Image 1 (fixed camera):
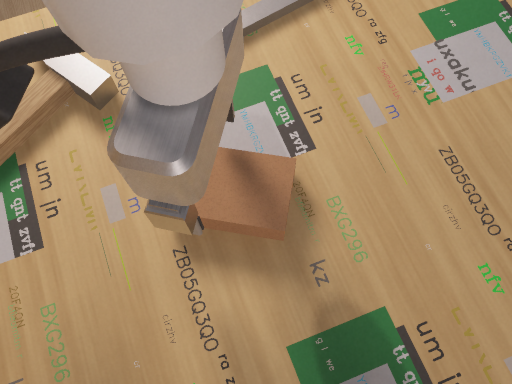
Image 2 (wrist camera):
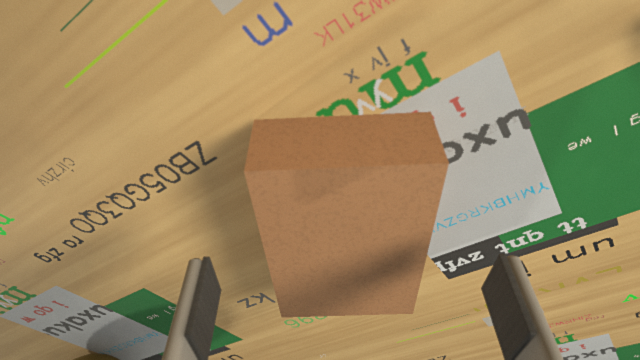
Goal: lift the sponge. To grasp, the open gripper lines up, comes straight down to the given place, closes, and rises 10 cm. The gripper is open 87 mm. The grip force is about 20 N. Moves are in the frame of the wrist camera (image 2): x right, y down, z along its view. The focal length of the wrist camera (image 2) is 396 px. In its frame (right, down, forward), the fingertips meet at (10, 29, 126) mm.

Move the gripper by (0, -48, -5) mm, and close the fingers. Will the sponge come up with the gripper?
No
